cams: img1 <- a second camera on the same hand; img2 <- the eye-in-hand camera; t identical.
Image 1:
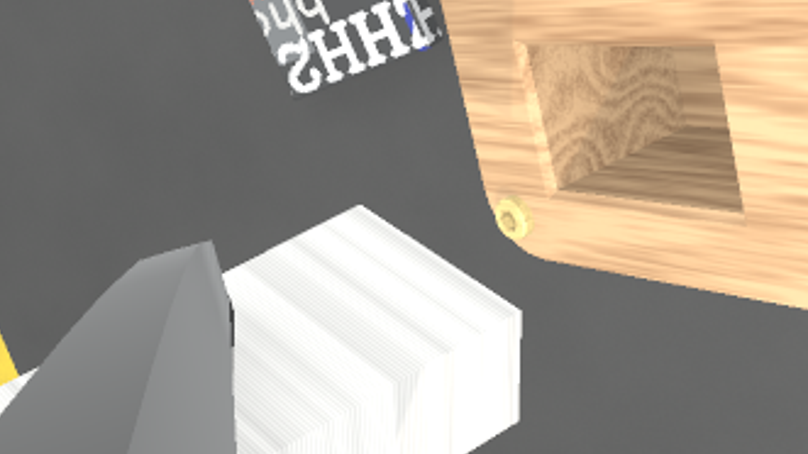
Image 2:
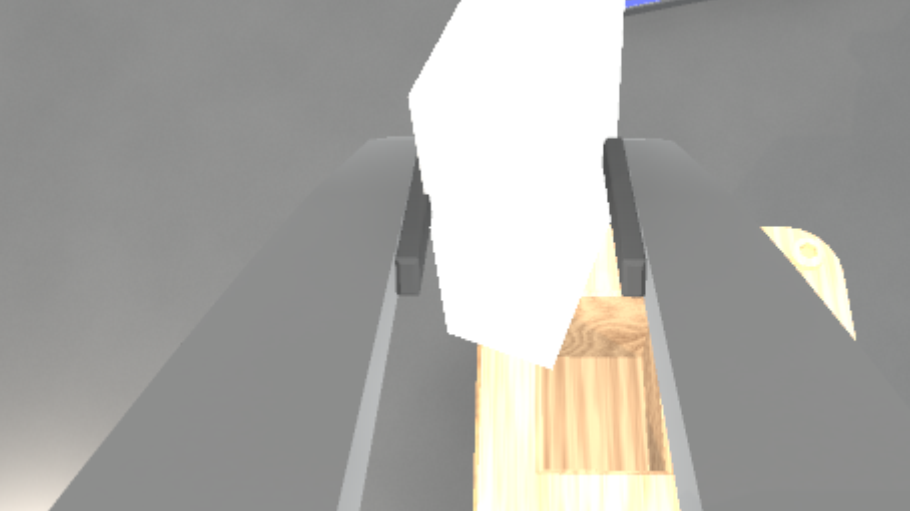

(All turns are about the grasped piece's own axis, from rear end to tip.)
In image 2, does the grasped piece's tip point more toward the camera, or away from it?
away
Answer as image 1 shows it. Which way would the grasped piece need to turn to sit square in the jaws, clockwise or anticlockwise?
anticlockwise
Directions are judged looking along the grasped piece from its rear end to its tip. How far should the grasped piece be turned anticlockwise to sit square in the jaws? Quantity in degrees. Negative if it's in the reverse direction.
21
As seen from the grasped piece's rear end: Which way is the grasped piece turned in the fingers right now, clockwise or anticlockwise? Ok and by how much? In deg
clockwise, 21 degrees
